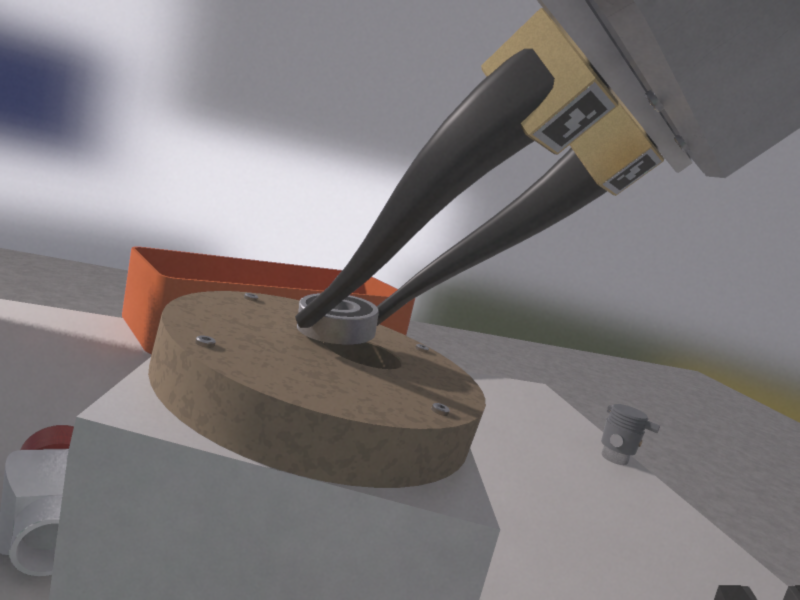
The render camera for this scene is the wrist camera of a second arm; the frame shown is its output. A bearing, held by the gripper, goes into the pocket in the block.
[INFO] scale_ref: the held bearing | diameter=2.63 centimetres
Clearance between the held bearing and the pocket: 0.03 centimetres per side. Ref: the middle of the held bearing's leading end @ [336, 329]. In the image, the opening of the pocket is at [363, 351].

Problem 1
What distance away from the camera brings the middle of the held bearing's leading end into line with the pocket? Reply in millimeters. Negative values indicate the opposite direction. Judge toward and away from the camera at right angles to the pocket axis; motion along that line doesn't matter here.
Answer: -2
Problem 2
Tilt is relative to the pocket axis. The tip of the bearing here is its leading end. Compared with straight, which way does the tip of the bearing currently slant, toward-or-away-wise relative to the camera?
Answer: Away from the camera
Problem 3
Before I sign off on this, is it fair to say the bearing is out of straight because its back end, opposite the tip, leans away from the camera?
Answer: No
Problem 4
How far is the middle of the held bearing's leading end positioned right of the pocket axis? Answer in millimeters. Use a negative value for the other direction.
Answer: -11
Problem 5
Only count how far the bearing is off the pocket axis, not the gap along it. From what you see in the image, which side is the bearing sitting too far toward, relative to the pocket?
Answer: The left
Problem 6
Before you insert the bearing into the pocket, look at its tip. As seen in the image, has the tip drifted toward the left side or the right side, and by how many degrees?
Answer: The right side, 9 degrees
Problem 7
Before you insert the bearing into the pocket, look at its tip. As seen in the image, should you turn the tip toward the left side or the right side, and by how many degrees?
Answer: The left side, 9 degrees
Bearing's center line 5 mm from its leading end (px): [338, 315]
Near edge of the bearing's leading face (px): [331, 343]
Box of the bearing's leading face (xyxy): [297, 315, 375, 344]
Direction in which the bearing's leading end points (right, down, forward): [-0.15, 0.95, 0.28]
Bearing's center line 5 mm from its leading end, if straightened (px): [340, 315]
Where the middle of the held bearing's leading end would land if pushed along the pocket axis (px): [333, 340]
